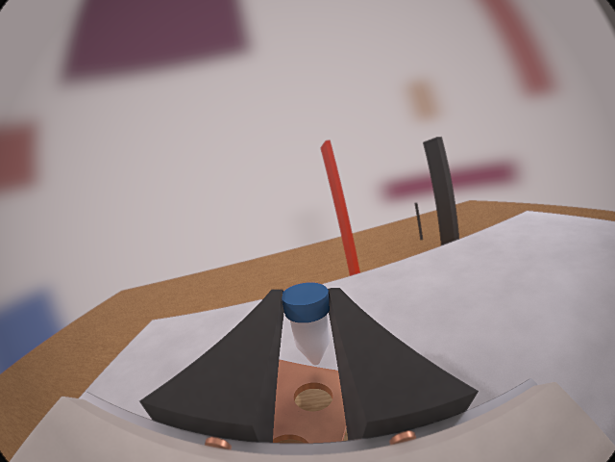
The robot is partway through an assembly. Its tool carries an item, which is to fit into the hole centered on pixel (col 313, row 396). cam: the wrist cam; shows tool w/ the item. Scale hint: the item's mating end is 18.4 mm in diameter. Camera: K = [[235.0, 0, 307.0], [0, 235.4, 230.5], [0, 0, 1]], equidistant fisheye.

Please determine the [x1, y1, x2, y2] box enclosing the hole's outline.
[293, 382, 332, 411]
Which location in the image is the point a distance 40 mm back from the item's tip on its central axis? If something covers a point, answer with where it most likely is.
(306, 303)
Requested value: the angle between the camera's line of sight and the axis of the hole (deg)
37 deg
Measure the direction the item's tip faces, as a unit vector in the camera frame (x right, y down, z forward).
[0.13, 0.97, 0.22]
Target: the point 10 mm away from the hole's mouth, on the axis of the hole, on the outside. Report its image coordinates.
(312, 384)
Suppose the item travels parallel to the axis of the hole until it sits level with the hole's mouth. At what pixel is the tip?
(316, 369)
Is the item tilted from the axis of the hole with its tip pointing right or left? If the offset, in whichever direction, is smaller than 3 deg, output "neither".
right
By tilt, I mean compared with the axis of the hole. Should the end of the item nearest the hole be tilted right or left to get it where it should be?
left
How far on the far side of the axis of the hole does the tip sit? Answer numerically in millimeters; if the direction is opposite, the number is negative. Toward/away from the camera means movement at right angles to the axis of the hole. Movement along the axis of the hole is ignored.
20
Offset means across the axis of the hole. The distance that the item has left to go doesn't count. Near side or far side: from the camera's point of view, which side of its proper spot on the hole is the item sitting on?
Far side
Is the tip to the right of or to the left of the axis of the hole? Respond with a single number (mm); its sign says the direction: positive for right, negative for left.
2
